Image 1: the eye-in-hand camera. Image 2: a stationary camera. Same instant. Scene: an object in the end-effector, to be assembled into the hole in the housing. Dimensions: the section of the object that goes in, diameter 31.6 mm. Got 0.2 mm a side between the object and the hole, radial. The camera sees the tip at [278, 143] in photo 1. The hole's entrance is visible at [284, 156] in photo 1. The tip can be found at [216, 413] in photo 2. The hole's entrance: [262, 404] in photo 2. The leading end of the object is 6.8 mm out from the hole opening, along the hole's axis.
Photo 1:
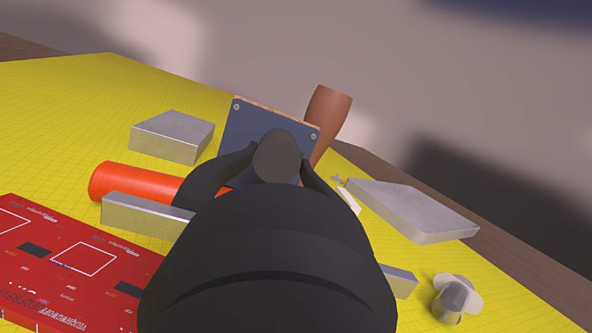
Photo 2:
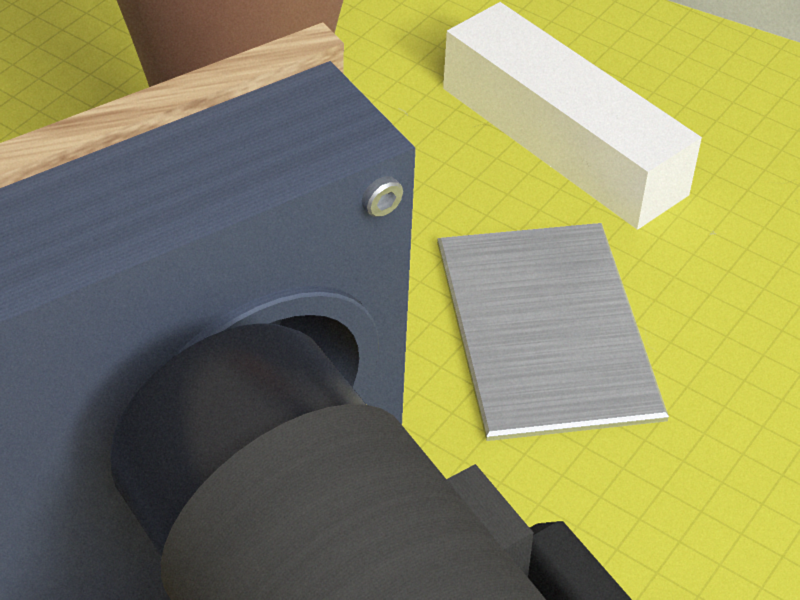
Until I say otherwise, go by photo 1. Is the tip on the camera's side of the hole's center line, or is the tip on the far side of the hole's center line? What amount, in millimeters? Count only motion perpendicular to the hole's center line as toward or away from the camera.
Camera's side, 14.6 mm
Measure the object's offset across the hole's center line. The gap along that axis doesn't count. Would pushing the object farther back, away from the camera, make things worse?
No
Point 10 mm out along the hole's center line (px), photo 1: [284, 159]
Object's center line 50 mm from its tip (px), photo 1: [277, 159]
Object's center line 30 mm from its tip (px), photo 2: [338, 579]
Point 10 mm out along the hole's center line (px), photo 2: [299, 452]
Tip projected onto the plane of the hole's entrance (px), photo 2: [191, 379]
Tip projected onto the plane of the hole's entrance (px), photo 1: [278, 142]
